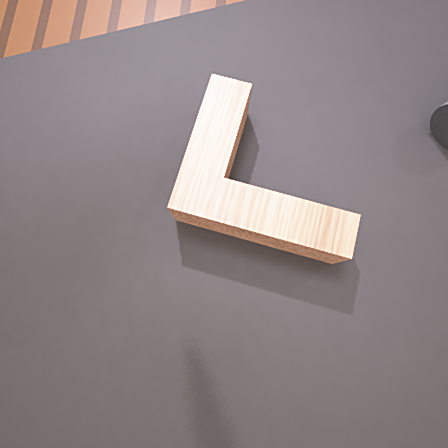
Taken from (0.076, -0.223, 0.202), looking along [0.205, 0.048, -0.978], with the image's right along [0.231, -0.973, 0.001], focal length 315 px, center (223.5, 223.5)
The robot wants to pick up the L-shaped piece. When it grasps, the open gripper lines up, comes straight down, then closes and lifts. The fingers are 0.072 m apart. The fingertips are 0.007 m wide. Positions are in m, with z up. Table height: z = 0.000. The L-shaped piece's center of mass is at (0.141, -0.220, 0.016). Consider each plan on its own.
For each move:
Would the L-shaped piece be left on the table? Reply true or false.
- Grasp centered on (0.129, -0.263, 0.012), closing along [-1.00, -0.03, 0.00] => false
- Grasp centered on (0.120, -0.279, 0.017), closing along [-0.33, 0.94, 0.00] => true
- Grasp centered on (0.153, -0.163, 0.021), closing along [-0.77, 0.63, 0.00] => true
